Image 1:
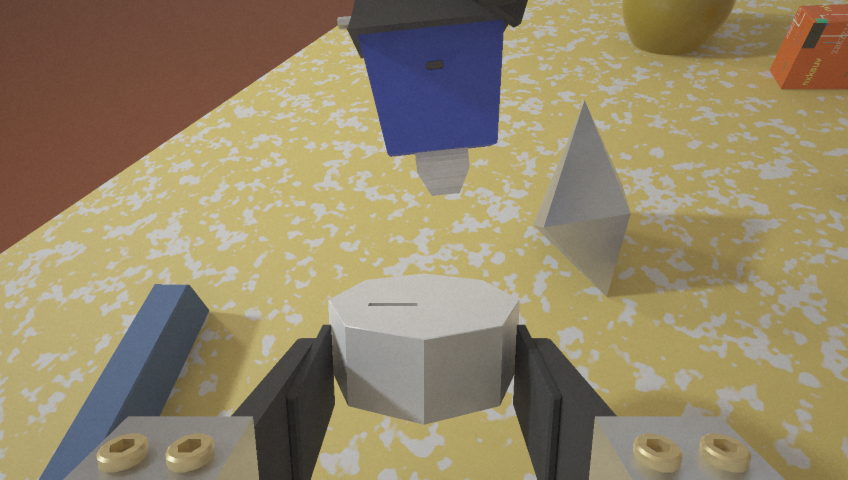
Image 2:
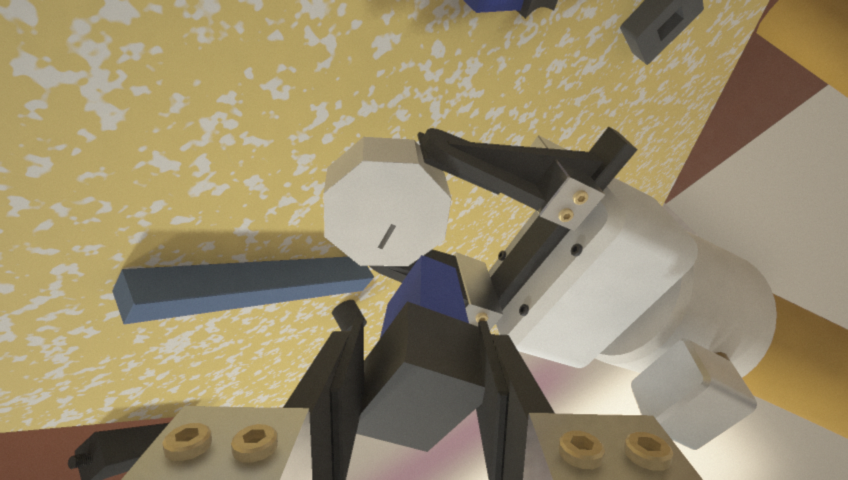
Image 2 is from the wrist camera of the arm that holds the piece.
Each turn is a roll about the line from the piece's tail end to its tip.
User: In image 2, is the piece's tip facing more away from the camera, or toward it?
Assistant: Away
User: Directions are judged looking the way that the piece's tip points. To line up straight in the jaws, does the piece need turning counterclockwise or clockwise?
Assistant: Counterclockwise
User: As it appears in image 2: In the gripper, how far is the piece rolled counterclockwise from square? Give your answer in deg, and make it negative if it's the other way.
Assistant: -26
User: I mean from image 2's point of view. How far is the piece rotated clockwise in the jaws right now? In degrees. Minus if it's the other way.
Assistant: 26
